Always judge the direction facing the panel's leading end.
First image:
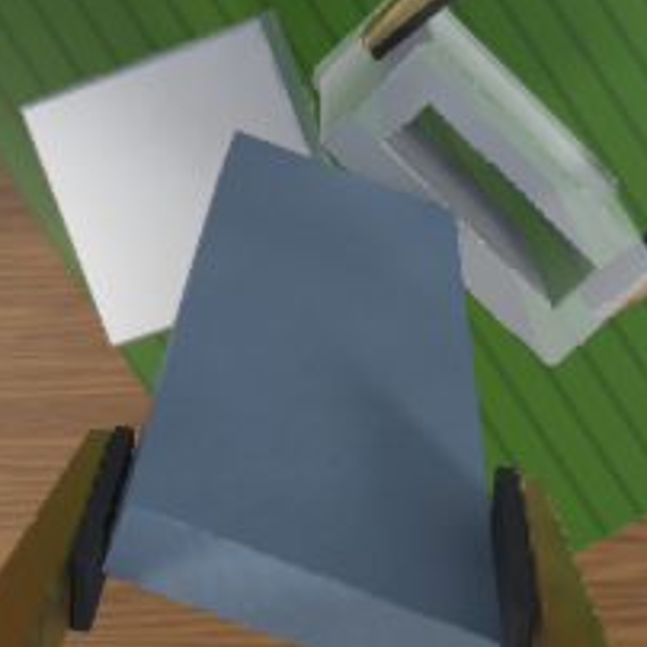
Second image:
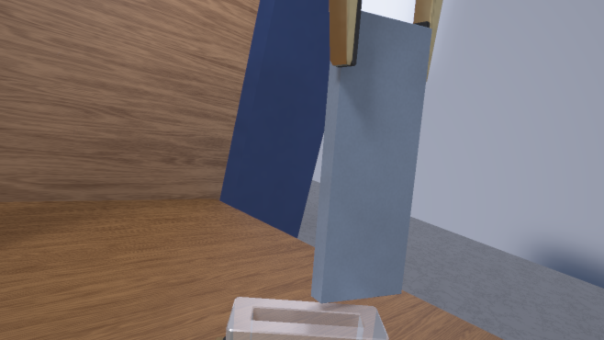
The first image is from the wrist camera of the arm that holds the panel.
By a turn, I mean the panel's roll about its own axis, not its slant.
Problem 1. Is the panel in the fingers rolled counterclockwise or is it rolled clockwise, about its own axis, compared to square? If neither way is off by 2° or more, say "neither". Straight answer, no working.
counterclockwise
